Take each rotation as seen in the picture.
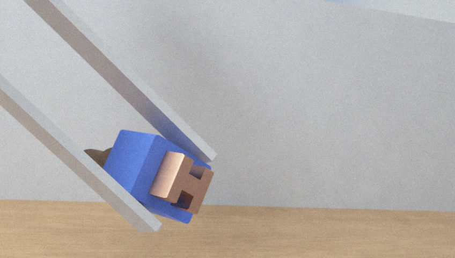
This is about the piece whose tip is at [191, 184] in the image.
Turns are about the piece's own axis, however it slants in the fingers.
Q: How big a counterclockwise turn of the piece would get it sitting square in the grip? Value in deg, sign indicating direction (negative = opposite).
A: -20
